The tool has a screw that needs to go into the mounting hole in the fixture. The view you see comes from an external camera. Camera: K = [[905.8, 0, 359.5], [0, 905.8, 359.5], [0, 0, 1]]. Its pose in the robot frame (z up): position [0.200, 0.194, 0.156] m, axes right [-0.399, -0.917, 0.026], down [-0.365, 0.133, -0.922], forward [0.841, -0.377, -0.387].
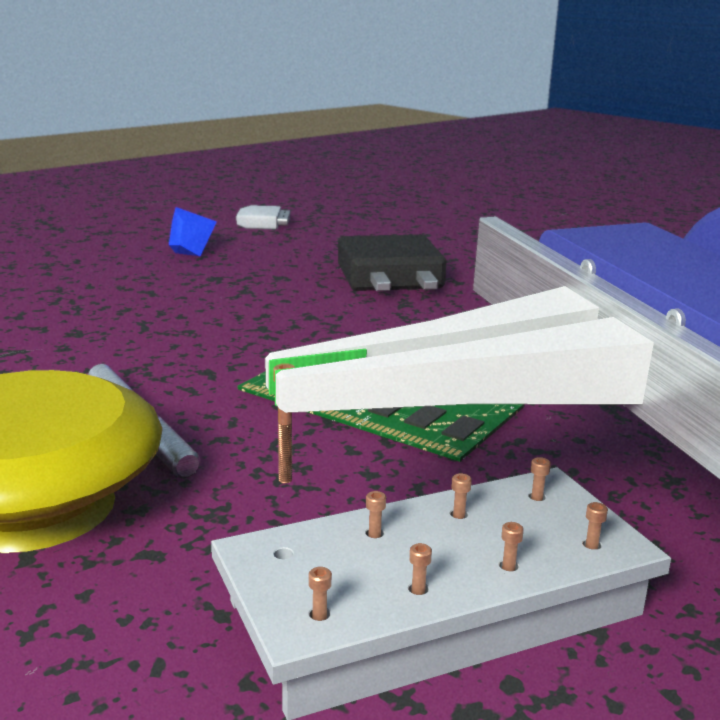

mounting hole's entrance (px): (283, 553)
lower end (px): (285, 480)
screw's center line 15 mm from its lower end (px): (285, 417)
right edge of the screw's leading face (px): (292, 479)
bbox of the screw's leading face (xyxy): [278, 476, 292, 483]
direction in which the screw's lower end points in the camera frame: [-0.03, 0.92, 0.39]
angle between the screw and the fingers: 90°
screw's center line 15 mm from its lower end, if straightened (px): (285, 417)
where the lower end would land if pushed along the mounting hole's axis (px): (286, 553)
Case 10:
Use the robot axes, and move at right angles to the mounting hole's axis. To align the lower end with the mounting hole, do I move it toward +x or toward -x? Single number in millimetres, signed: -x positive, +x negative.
-0.2
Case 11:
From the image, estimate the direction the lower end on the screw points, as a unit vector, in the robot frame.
[0.00, 0.00, -1.00]
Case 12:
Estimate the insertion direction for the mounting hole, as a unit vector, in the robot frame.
[0.00, 0.00, -1.00]
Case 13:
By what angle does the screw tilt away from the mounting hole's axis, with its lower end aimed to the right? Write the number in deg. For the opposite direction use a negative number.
0
